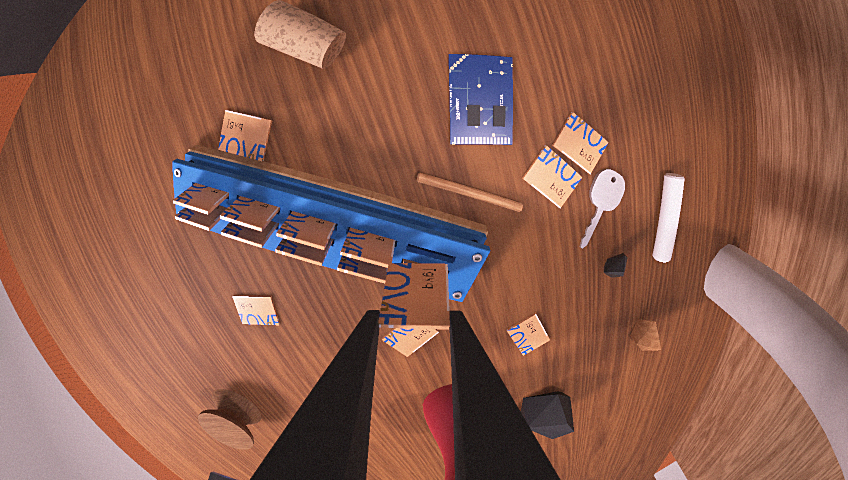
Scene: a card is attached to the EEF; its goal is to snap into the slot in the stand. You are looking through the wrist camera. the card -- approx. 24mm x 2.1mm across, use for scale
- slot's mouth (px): (431,254)
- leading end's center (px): (418,264)
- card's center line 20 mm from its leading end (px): (415,301)
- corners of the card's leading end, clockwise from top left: (388,262), (447,263), (447,267), (389,266)
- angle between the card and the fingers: 4°
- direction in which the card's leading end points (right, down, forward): [0.03, -0.59, 0.81]
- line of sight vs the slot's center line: 35°
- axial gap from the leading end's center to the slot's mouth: 30.0 mm
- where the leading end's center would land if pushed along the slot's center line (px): (419,227)
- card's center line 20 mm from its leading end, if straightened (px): (416,298)
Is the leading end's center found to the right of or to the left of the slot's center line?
left
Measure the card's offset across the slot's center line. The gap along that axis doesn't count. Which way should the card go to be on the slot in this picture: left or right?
right
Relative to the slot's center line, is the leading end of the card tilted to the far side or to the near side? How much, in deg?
4° to the near side
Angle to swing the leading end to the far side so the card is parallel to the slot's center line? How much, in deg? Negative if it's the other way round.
+4
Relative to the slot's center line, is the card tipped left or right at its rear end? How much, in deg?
1° left
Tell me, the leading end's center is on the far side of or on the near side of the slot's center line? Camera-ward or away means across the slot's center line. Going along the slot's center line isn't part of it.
near side
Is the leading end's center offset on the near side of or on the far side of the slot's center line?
near side
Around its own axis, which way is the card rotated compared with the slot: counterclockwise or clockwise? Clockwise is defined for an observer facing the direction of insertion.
counterclockwise
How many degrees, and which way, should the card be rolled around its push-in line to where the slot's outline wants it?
18° clockwise.
